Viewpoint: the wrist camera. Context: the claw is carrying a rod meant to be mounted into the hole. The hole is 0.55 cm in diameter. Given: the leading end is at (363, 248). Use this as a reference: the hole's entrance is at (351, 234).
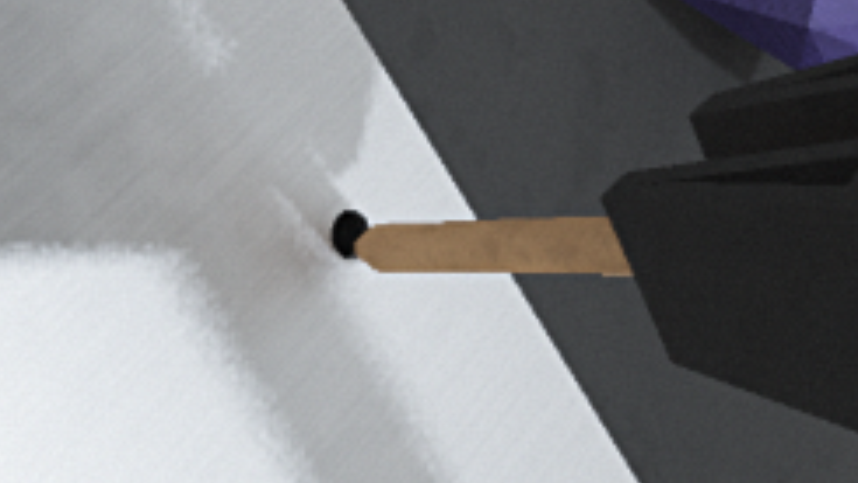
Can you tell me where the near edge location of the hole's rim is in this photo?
(330, 234)
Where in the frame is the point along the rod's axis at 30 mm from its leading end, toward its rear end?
(549, 245)
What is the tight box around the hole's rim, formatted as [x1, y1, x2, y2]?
[330, 209, 370, 259]
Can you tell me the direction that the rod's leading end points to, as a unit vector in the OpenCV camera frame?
[-0.69, 0.01, 0.73]
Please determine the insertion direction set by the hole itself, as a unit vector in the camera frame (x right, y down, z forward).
[-0.72, -0.01, 0.69]
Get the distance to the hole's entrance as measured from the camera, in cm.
17.7 cm
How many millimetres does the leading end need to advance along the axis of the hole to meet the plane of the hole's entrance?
1.1 mm
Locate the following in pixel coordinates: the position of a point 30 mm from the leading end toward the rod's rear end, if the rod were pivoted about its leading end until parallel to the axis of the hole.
(560, 249)
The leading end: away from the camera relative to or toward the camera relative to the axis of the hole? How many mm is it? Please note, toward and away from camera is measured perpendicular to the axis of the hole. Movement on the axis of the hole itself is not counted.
Away, 0.9 mm
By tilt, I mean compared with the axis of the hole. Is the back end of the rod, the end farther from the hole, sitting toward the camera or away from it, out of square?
Toward the camera
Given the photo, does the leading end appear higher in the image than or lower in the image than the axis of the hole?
Lower
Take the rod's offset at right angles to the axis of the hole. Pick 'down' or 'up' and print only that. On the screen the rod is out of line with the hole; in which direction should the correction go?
up
